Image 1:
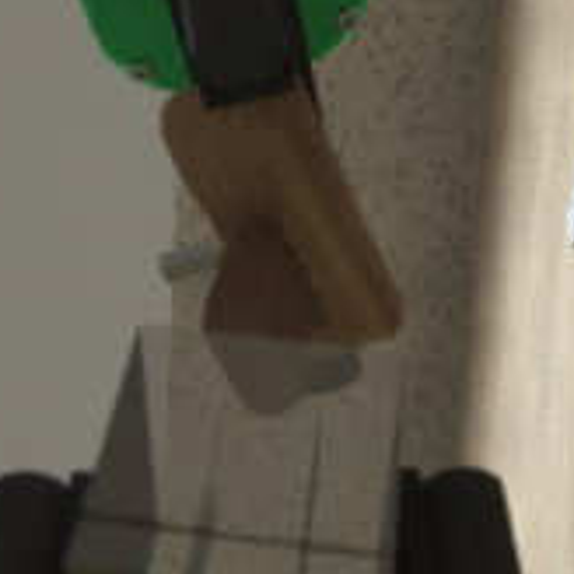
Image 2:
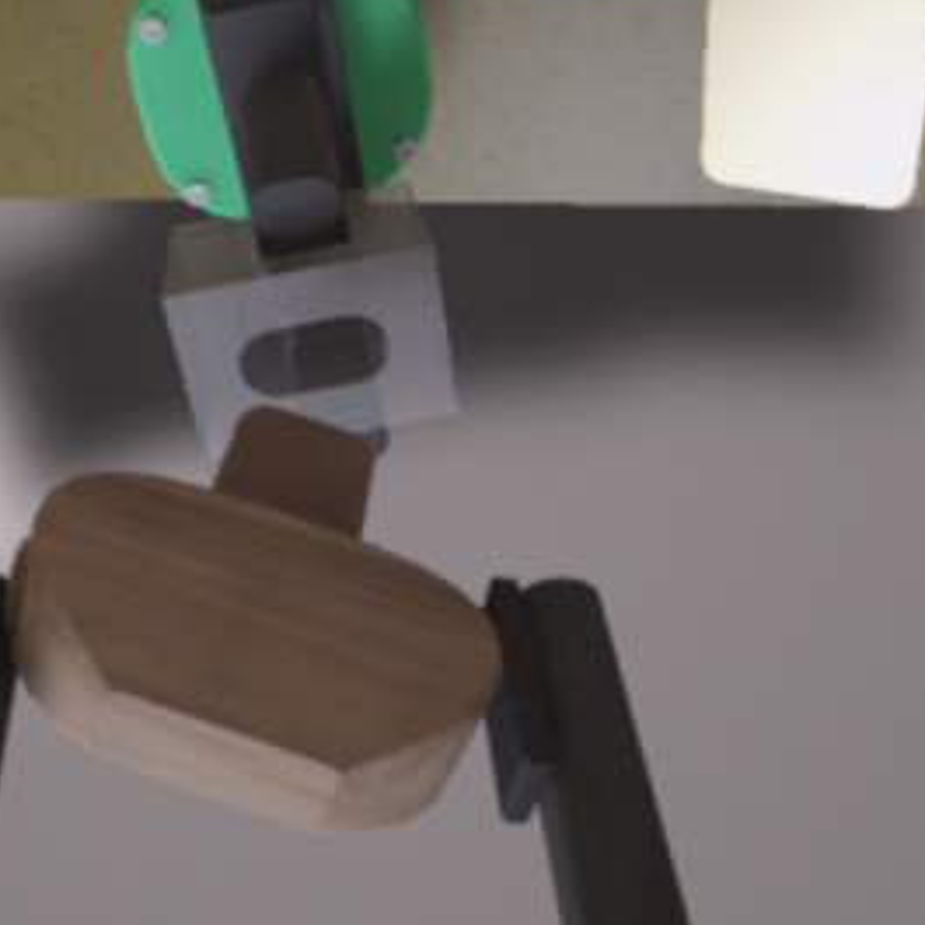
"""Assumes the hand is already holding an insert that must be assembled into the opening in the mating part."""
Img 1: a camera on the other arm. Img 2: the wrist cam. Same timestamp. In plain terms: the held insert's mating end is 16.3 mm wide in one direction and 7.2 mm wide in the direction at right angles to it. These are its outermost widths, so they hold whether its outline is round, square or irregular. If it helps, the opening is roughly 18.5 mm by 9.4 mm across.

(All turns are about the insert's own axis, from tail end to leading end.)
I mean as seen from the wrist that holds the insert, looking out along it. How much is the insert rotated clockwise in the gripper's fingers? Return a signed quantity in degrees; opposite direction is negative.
14
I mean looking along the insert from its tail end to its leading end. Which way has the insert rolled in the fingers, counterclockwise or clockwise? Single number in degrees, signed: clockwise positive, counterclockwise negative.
14
